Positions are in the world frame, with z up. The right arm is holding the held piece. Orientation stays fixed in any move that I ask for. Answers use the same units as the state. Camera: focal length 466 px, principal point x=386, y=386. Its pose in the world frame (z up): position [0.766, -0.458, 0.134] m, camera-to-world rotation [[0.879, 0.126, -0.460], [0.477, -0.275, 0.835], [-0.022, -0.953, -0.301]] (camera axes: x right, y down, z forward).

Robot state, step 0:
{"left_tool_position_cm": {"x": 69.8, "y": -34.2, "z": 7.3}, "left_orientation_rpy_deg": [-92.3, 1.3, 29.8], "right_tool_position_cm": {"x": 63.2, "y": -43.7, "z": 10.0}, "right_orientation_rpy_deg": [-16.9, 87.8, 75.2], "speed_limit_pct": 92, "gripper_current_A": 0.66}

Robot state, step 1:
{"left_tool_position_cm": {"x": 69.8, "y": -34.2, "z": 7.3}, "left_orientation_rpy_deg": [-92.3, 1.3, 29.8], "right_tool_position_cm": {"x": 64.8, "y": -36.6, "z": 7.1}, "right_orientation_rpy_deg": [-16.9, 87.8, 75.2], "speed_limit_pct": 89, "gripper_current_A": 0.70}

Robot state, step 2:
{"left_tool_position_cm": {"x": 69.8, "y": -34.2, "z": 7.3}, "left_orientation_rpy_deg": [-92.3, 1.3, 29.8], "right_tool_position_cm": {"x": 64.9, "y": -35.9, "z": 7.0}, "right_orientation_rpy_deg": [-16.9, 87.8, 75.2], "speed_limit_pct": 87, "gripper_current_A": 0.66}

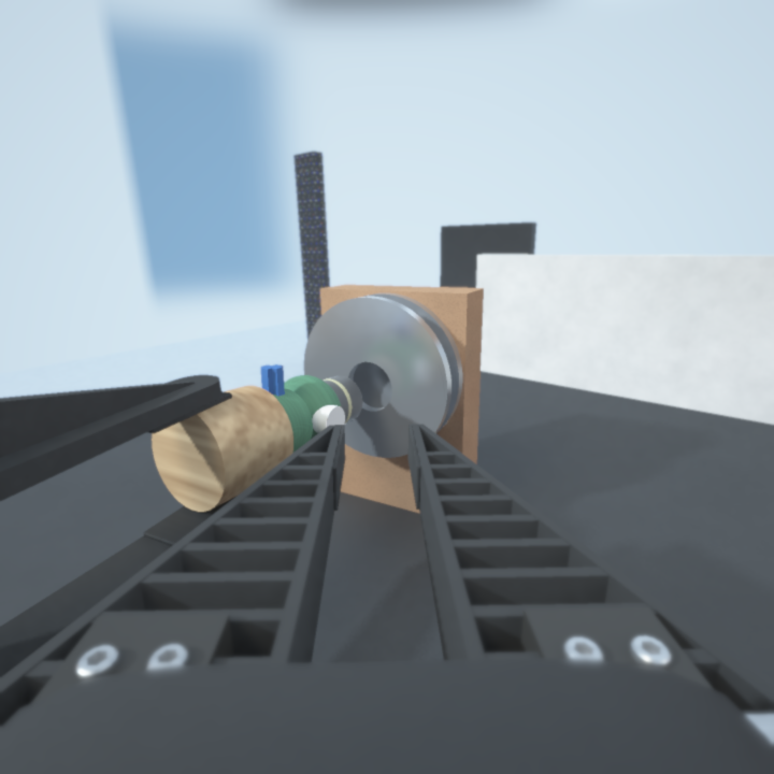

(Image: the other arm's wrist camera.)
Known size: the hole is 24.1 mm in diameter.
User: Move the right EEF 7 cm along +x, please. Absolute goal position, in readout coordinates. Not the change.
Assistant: {"x": 71.9, "y": -35.9, "z": 7.0}
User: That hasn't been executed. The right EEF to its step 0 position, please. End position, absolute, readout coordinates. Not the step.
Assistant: {"x": 63.2, "y": -43.7, "z": 10.0}
